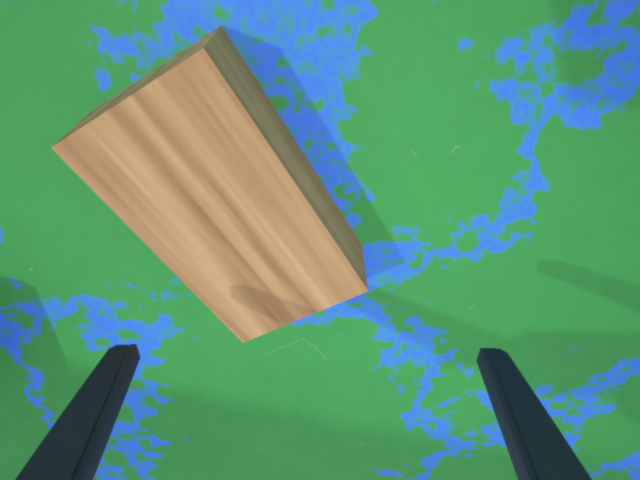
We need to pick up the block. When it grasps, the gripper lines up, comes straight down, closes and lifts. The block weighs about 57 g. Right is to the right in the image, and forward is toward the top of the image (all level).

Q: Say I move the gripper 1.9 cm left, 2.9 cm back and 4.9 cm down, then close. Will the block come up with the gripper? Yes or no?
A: No

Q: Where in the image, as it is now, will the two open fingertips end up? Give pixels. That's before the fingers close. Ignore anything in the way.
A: (146, 297) and (370, 300)

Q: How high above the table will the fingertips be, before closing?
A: 0.8 cm

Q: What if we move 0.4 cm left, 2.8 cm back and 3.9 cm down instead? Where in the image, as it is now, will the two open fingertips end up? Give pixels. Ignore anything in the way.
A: (182, 316) and (417, 319)

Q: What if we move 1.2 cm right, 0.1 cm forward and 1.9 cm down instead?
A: (204, 292) and (501, 296)
